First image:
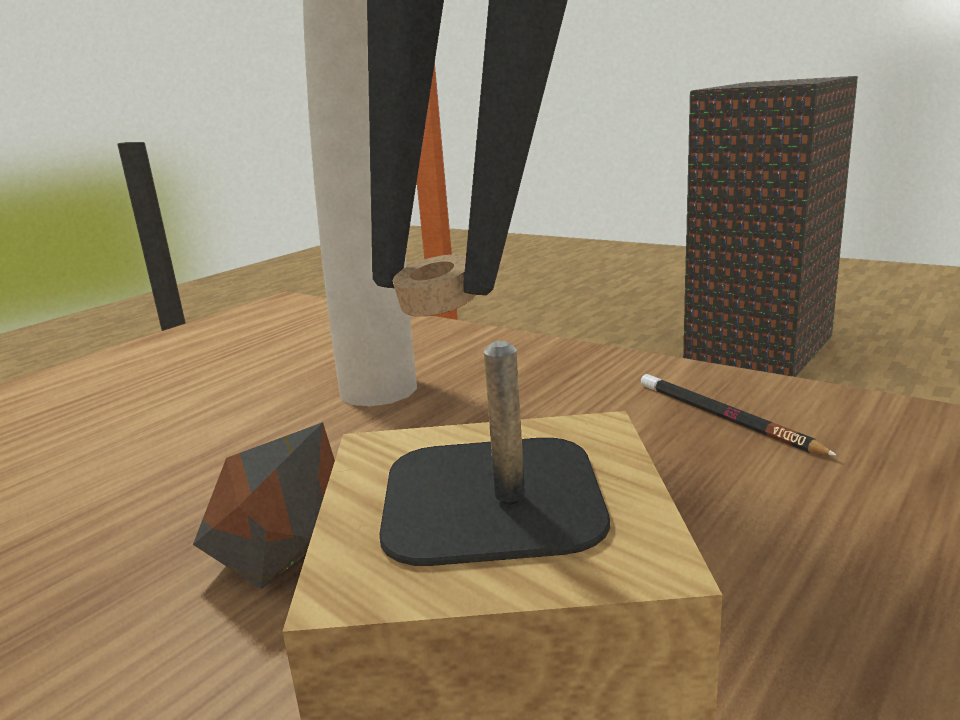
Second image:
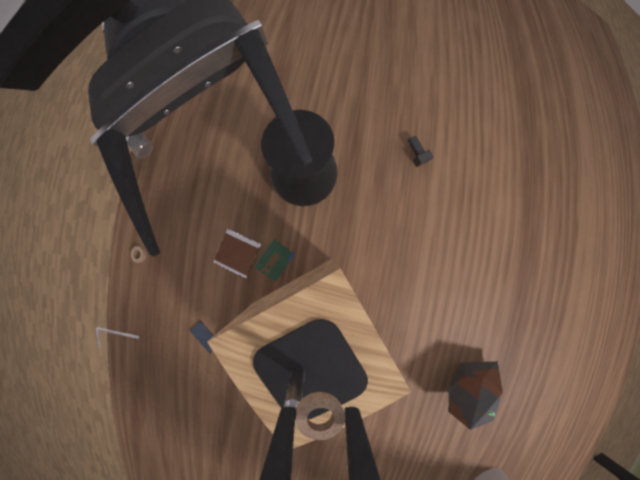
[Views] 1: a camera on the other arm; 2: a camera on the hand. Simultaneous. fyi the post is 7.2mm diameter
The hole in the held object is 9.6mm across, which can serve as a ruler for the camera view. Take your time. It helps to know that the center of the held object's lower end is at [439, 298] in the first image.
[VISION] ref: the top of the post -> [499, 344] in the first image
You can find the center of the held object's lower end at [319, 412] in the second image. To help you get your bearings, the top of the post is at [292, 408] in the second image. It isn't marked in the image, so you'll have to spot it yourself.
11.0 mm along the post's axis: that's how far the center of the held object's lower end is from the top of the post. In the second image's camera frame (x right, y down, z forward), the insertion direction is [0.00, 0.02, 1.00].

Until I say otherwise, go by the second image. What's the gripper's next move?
Tilt the held object's back end 4.0° left and 10.4° away from the camera, pivoting on its leading end. Shift the held object 10.4 mm left and 6.2 mm away from the camera. Then guide it straight on.
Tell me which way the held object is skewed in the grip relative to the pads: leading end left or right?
Left
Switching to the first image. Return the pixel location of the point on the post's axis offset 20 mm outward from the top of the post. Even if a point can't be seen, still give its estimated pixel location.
[493, 253]
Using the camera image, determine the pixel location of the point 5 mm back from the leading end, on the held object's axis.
[434, 277]
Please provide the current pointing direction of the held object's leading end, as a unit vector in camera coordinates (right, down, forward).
[0.23, 0.86, 0.45]
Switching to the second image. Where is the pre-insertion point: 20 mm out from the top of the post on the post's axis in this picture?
[287, 437]
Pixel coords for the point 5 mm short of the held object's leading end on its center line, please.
[320, 418]
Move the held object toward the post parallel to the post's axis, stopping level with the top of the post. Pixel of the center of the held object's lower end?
[319, 398]
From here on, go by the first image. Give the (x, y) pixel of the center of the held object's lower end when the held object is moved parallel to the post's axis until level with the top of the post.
[444, 347]
